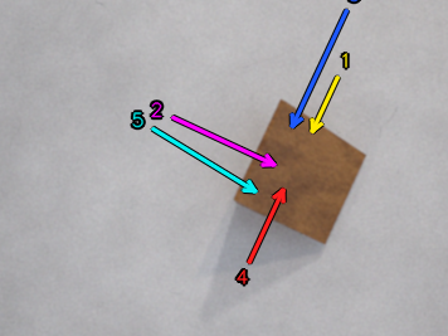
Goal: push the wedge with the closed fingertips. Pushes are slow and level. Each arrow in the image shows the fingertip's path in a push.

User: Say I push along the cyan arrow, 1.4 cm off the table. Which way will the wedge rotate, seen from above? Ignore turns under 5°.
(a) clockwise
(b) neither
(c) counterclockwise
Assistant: c
